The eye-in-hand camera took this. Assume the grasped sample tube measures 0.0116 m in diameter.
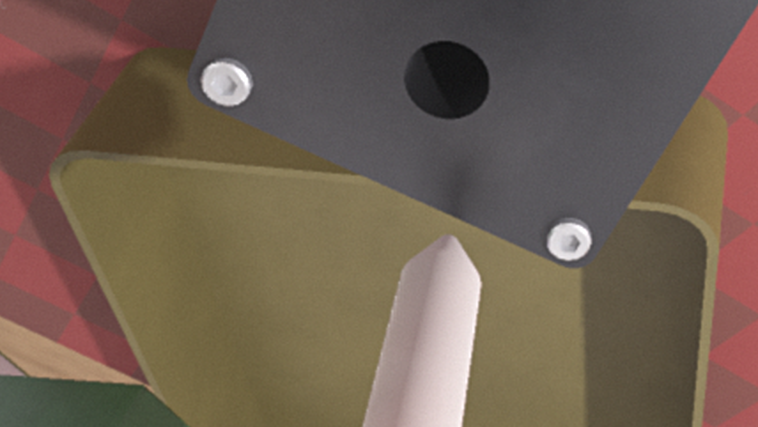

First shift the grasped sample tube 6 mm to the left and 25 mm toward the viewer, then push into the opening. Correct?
Yes. It's already straight, so go ahead.
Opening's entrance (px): (447, 80)
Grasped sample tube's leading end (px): (448, 242)
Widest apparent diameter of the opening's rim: 87 px
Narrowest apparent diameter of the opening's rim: 77 px
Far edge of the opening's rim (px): (437, 117)
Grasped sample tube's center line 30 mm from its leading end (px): (422, 374)
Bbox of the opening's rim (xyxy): [404, 40, 490, 119]
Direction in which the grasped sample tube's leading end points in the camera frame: [-0.02, -0.50, 0.87]
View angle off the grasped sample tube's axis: 35°
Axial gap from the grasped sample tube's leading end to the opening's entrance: 4 mm
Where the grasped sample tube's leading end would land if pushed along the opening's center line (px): (451, 229)
